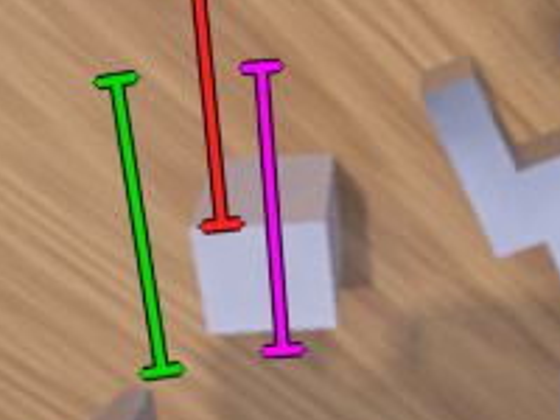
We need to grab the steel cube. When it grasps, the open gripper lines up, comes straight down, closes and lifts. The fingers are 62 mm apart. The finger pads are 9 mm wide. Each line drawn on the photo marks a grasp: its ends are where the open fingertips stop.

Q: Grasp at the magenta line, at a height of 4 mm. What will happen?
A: It's held firmly, and lifts cleanly.
